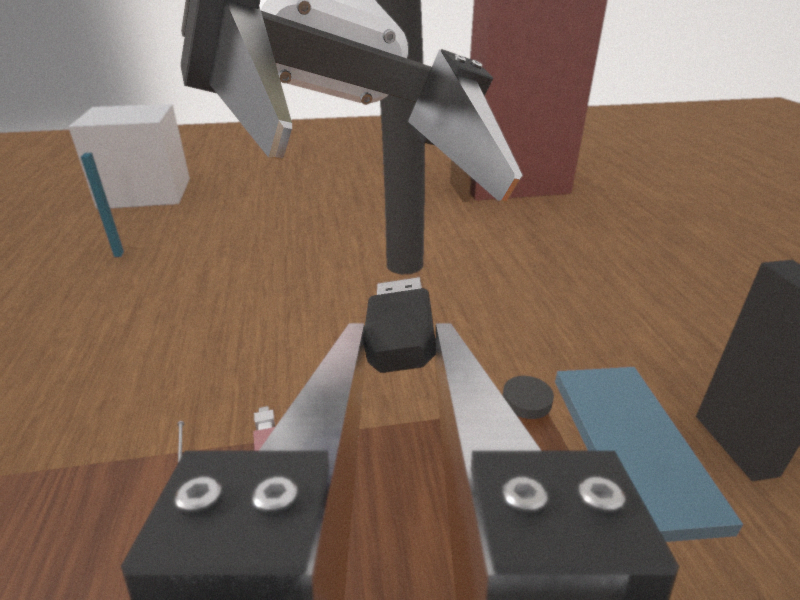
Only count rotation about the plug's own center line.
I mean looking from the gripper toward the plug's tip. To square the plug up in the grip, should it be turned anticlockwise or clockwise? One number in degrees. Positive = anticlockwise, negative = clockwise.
-9
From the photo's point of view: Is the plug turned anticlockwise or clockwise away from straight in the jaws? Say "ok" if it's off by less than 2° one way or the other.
anticlockwise
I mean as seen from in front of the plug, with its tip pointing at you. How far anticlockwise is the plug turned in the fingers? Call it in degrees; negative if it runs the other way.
-9
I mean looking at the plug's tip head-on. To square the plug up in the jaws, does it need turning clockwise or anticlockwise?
anticlockwise
